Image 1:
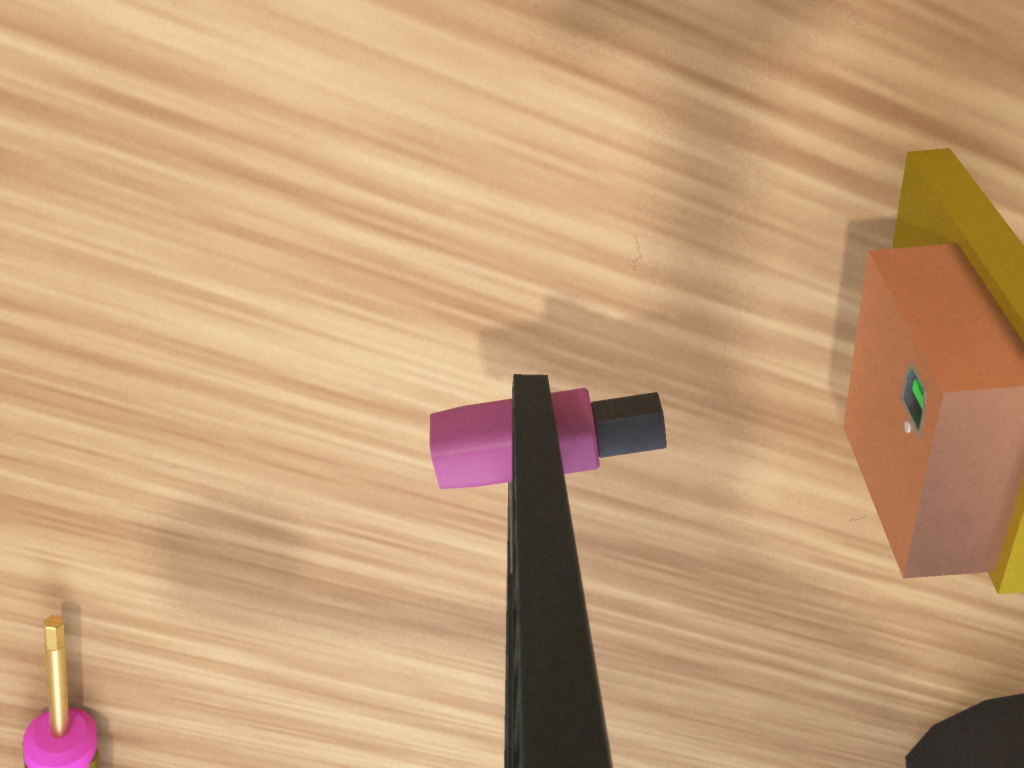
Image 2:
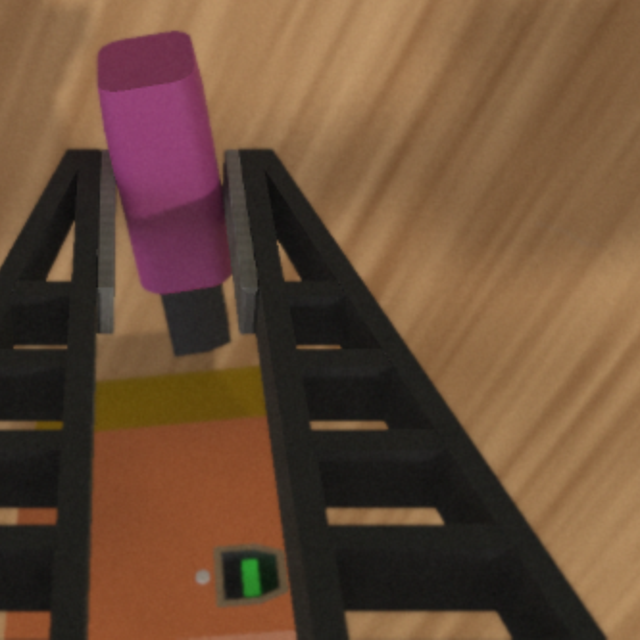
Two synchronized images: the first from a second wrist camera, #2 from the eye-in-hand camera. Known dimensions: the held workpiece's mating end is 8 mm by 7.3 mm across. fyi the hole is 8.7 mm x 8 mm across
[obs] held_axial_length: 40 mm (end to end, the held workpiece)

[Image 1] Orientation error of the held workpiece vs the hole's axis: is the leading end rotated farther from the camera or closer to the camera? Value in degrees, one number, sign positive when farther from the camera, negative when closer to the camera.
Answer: -0.3
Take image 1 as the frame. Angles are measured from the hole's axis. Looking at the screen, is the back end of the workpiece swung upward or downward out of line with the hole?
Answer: downward
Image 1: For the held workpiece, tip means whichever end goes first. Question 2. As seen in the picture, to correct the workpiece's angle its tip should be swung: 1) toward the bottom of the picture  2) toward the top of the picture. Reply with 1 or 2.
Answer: 1
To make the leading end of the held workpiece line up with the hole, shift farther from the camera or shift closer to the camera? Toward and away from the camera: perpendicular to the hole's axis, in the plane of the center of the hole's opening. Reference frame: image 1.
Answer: closer
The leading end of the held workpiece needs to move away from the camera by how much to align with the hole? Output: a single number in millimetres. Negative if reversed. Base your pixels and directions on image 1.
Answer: -3.6
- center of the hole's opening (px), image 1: (914, 396)
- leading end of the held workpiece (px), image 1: (662, 417)
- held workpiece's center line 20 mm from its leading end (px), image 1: (549, 434)
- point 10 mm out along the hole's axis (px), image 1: (854, 401)
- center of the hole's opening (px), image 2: (250, 573)
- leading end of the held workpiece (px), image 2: (201, 333)
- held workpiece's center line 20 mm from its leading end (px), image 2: (175, 207)
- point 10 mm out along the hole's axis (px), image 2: (244, 524)
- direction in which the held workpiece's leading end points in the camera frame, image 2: [0.19, 0.81, 0.55]
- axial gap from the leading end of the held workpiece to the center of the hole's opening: 42.4 mm
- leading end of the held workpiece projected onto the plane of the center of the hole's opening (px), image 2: (232, 560)
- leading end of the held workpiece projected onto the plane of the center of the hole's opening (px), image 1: (907, 397)
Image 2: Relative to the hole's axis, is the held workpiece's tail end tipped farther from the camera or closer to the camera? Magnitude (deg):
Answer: 2.2° closer
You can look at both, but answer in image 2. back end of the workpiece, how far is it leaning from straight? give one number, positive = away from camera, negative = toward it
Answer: -2.2°
